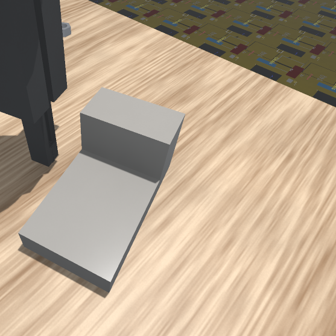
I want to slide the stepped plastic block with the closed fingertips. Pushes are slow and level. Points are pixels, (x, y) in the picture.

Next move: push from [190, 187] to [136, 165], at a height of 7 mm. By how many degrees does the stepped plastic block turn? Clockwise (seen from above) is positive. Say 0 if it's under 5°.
-18

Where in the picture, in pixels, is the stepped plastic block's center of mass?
[113, 173]

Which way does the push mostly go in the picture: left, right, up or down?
left
